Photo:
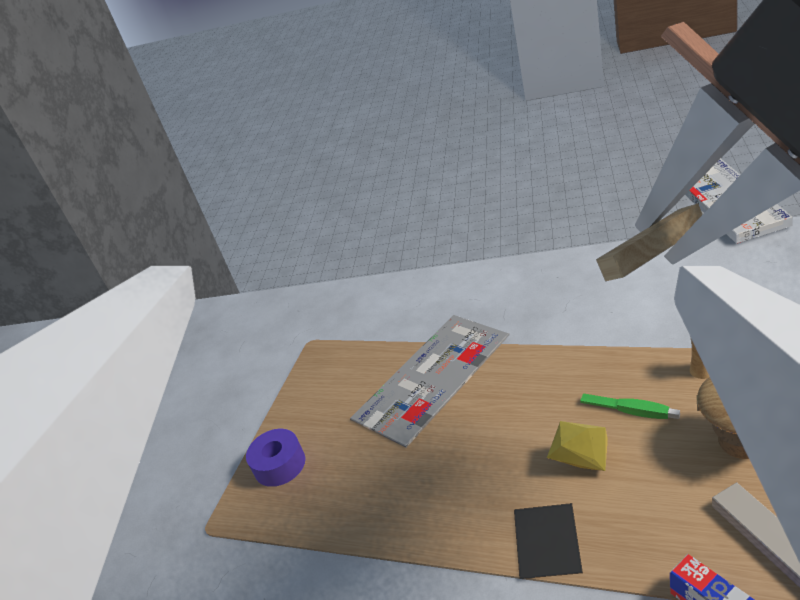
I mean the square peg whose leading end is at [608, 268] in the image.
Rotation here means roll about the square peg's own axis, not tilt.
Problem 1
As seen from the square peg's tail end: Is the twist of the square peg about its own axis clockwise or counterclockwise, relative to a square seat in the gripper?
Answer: Counterclockwise

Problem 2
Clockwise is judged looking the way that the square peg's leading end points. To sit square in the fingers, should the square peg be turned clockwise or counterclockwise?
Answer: Clockwise

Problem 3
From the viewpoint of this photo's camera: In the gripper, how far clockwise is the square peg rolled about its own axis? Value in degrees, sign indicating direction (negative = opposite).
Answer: +26.1

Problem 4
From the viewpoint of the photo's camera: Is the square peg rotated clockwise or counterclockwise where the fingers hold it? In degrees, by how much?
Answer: 26.1 deg clockwise
